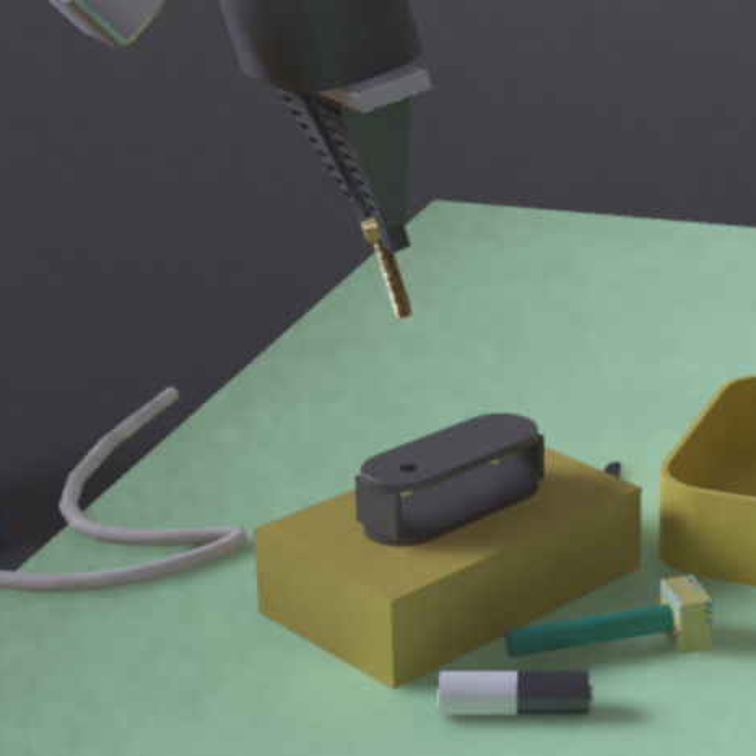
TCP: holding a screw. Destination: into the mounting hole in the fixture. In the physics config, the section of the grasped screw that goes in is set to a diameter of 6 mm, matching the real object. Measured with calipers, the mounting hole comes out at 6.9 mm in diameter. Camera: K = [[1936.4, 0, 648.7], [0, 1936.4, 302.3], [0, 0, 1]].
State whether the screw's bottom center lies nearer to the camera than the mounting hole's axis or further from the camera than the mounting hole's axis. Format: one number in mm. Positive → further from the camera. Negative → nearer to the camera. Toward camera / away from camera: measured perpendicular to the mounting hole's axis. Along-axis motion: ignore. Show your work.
Bottom at [405, 315], mounting hole at [409, 468]
Gap along the axis ≈ 58.1 mm
Pushed straight in, it lands at [409, 468]
Its miss has a component of 0.0 px nearer to the camera
Scale that way ≈ 1.2 px/mm
Offset = 0.0 / 1.2 = 0.0 mm
So: 0.0
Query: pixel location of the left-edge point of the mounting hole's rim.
[399, 468]
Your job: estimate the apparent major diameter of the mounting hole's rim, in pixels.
19 px
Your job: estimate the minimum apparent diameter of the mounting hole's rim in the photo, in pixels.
8 px
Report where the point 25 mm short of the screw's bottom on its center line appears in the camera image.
[384, 249]
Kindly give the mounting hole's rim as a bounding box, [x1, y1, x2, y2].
[399, 464, 418, 472]
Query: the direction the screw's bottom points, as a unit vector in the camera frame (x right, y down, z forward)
[0.23, 0.90, 0.37]
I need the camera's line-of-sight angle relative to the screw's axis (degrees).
70°
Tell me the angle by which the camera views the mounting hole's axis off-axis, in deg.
65°
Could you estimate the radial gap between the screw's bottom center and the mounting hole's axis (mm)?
0.0 mm
